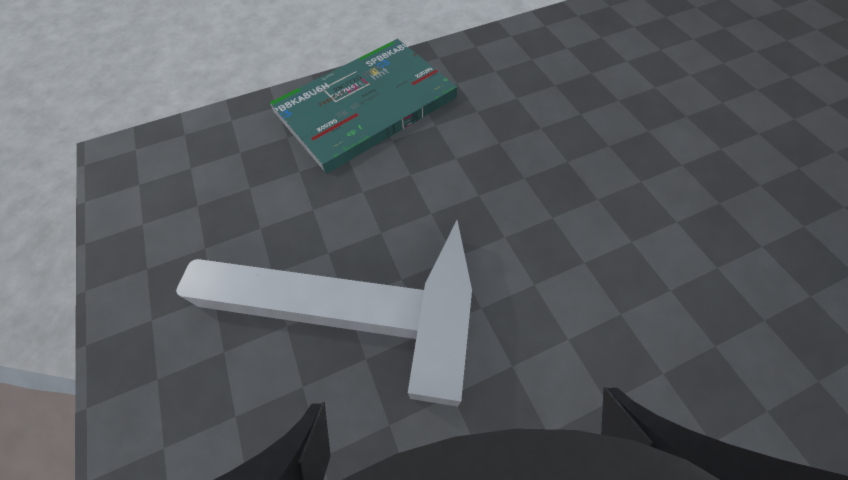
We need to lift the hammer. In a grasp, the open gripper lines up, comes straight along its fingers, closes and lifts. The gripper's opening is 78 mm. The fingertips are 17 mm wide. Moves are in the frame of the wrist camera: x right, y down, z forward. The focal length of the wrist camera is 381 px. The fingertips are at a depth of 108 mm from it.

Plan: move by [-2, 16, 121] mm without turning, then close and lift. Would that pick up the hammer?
Yes

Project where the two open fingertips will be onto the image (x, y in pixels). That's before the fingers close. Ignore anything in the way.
[375, 355] and [505, 348]

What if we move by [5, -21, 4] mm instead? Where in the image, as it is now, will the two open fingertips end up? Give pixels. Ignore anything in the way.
[348, 351] and [613, 337]

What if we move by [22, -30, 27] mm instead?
[409, 306] and [627, 295]
